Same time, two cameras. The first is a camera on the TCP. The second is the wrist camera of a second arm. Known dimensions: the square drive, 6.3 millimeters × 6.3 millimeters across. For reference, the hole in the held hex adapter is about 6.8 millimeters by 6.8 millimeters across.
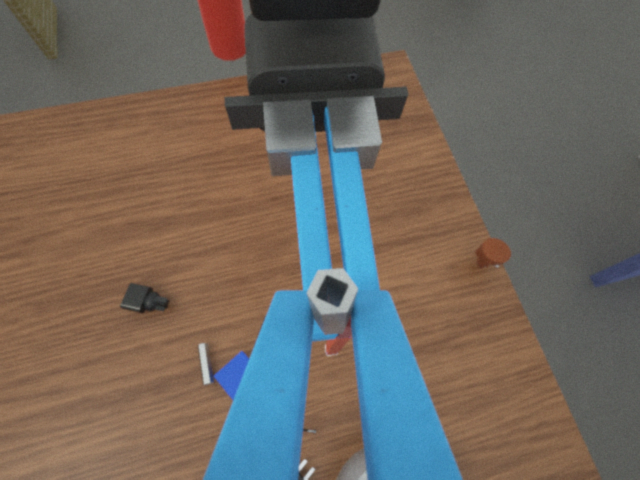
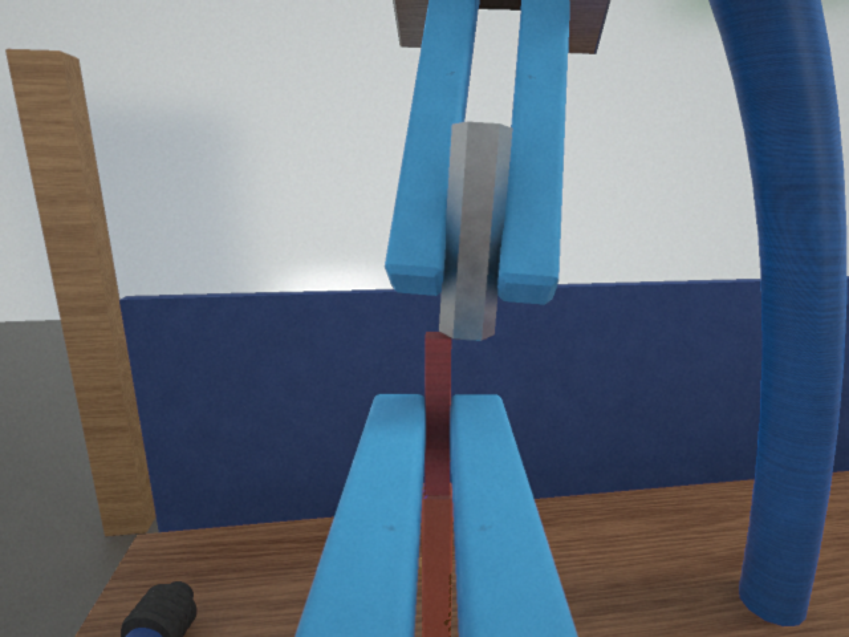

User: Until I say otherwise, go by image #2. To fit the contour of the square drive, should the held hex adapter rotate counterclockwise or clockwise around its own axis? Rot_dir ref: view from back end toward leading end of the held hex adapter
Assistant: Counterclockwise
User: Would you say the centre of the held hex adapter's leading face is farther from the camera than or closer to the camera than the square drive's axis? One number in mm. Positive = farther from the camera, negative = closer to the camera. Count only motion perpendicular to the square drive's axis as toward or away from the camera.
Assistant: -0.3
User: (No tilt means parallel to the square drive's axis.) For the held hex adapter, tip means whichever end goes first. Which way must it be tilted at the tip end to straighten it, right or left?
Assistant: right
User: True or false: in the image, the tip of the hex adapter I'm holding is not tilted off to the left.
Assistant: False
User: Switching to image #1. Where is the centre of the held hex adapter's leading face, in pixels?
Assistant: (332, 318)
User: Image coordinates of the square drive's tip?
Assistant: (350, 317)
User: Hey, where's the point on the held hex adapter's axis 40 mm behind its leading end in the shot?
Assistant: (332, 297)
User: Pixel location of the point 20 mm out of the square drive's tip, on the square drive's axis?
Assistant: (356, 308)
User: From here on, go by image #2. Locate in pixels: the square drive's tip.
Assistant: (438, 335)
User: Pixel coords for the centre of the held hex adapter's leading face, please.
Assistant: (466, 334)
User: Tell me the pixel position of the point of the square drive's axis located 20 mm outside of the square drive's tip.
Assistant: (438, 253)
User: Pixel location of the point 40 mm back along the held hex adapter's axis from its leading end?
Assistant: (479, 163)
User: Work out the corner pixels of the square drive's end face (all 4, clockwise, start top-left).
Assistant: (425, 331), (450, 332), (451, 338), (425, 338)
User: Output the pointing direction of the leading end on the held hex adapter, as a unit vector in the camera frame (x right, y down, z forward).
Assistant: [-0.06, 0.97, 0.23]
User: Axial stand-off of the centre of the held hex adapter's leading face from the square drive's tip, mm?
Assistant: 0.5 mm
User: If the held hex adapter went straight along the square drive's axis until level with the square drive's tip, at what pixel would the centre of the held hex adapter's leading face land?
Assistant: (466, 336)
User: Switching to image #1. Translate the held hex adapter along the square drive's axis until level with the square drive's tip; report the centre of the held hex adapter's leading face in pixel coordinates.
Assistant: (332, 318)
